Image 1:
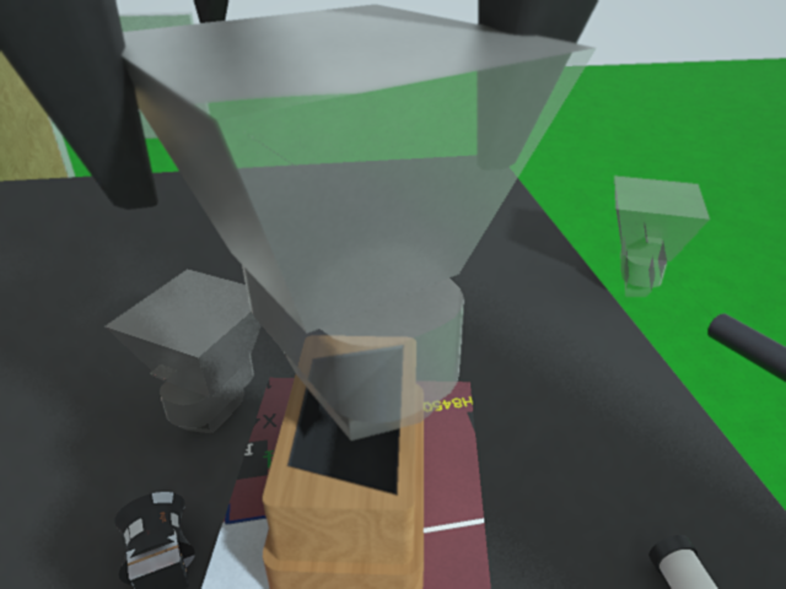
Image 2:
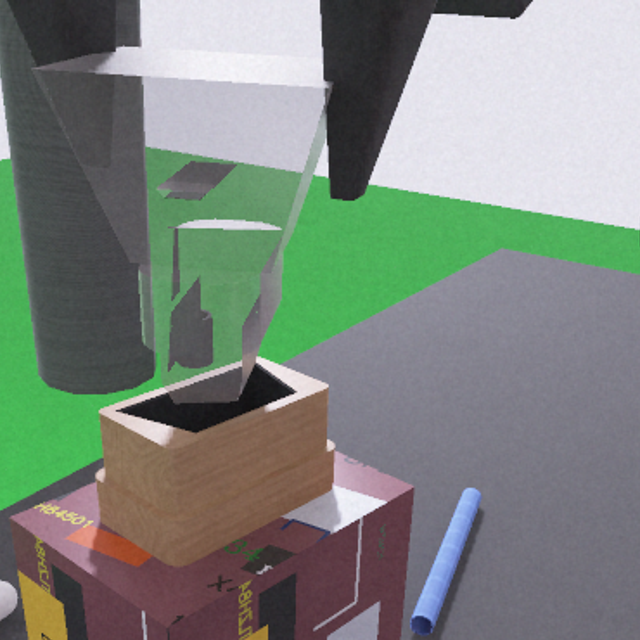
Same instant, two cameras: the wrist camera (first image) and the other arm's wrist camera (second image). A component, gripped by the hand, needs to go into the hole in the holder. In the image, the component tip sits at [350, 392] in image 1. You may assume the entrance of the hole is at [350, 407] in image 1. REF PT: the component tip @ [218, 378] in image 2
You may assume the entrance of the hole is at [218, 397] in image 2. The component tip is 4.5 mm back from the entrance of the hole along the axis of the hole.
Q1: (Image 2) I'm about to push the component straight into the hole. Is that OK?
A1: Not yet. Twist the component 37° clockwise, as seen from its top. Then push it straight in.
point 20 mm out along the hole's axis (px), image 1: [346, 328]
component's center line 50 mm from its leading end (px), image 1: [332, 145]
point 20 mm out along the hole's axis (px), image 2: [216, 312]
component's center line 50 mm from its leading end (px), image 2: [214, 145]
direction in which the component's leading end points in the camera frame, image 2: [-0.05, 0.87, 0.48]
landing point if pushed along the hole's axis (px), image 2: [219, 397]
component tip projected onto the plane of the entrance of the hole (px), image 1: [351, 408]
